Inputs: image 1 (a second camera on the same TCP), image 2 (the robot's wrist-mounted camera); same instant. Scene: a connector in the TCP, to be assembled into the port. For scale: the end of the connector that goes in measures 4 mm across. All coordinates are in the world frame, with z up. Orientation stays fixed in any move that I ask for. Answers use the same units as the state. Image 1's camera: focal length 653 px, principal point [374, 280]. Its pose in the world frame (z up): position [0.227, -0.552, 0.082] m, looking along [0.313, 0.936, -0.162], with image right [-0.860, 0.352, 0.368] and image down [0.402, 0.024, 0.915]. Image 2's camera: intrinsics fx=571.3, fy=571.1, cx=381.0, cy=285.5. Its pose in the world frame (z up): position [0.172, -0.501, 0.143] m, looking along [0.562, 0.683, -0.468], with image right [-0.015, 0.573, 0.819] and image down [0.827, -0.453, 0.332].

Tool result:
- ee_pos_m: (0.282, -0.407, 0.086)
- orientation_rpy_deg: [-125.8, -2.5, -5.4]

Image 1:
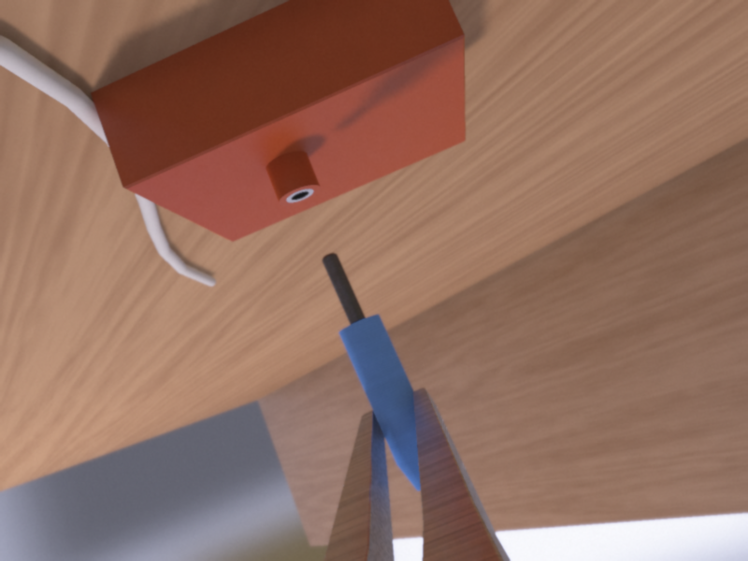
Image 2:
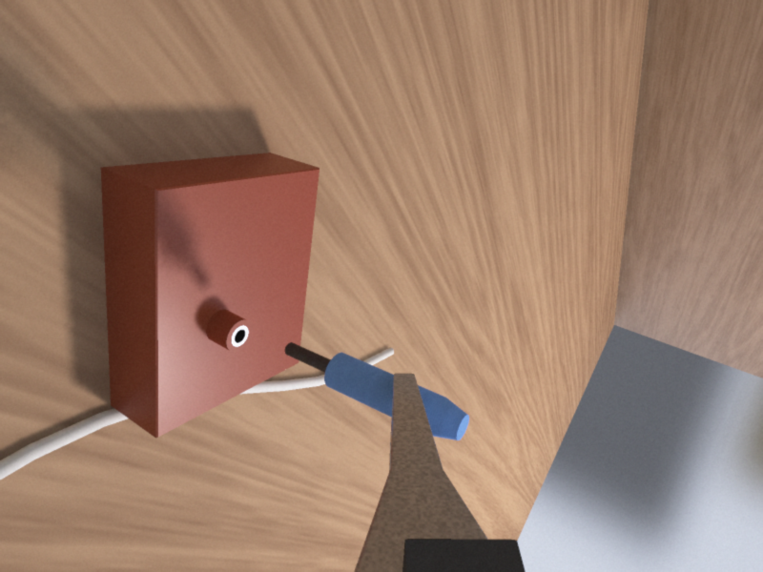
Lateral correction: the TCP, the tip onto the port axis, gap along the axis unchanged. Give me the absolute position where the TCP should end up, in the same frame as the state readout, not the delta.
(0.281, -0.412, 0.086)
